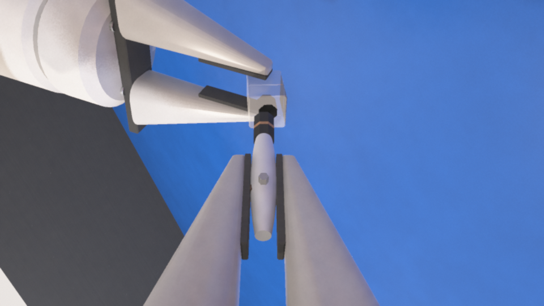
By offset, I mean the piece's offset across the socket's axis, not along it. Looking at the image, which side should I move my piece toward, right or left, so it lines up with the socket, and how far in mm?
Right, 1.9 mm

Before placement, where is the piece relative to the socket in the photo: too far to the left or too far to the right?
It's too far to the left.

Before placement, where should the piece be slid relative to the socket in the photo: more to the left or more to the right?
It should be slid more to the right.

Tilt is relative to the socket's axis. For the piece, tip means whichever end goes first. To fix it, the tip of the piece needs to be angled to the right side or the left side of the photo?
It needs to be angled to the left side.

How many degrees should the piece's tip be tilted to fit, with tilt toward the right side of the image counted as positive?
-6°

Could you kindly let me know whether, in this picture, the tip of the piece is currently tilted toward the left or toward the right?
The tip is tilted toward the right.

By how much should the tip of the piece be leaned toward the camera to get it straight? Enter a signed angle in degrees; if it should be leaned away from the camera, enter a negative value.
-7°

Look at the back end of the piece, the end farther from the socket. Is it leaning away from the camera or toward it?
Away

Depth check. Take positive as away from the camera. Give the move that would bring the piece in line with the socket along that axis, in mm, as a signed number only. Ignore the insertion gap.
+10.7

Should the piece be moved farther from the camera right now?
Yes

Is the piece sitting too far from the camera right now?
No
